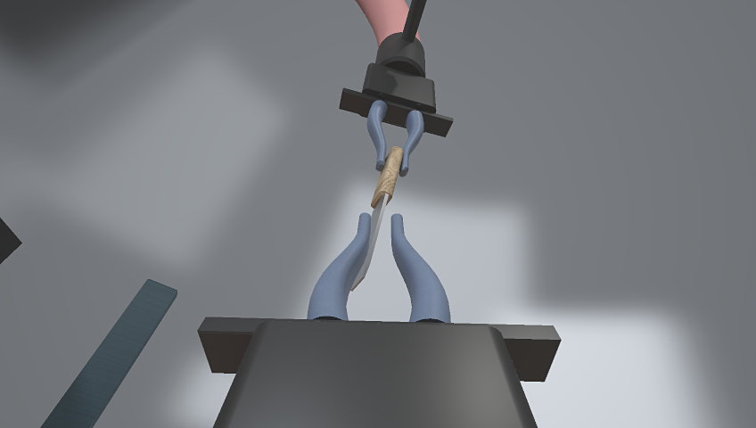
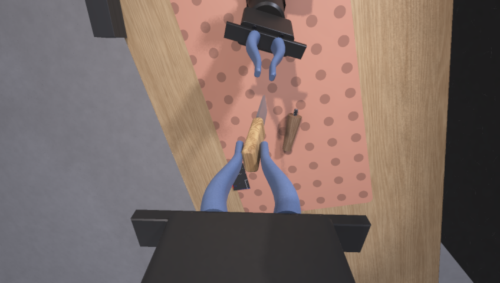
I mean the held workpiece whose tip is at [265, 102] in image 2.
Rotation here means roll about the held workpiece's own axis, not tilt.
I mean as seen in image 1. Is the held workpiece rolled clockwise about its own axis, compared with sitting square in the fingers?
yes
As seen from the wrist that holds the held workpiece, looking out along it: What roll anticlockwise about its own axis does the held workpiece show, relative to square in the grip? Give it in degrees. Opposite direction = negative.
11
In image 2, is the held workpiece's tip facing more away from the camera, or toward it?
away
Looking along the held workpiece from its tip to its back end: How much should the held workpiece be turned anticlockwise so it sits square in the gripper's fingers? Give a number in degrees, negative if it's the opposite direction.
11
